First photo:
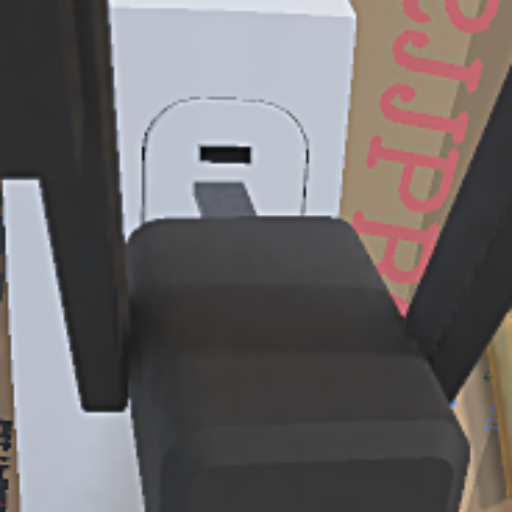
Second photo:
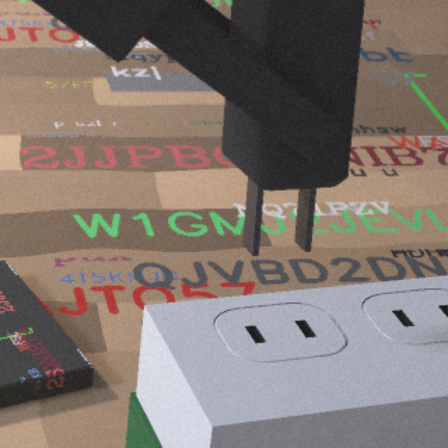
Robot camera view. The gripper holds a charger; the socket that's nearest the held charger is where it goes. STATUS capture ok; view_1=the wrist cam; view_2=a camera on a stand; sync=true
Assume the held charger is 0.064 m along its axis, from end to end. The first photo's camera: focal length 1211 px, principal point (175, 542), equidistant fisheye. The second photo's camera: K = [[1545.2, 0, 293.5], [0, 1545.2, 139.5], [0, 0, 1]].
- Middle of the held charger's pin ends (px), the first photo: (215, 230)
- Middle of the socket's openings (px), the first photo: (223, 194)
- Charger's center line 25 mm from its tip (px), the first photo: (246, 323)
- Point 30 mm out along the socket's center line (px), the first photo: (226, 284)
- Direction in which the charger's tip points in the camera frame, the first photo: [-0.11, -0.64, 0.76]
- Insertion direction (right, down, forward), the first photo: [0.02, -0.63, 0.78]
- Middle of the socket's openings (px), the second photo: (280, 331)
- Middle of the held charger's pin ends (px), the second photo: (276, 249)
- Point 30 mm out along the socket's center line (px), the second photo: (295, 218)
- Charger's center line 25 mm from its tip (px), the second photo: (285, 144)
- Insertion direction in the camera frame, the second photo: [-0.12, 0.90, 0.41]
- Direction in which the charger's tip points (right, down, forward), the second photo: [-0.08, 0.95, 0.30]
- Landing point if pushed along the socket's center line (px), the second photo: (265, 336)
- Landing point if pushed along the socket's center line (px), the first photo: (214, 166)
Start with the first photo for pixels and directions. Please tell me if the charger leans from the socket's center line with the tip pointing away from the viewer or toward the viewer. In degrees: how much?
1 degree toward
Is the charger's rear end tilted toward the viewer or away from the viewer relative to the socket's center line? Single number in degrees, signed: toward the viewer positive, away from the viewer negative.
-1
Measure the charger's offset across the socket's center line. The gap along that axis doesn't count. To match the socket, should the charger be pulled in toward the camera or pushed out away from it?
Pushed out
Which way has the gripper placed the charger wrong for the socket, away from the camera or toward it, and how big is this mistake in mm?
Toward the camera, 4.5 mm.
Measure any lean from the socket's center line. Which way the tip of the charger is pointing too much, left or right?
It points too much to the left.
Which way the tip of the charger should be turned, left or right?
It should be turned to the right.
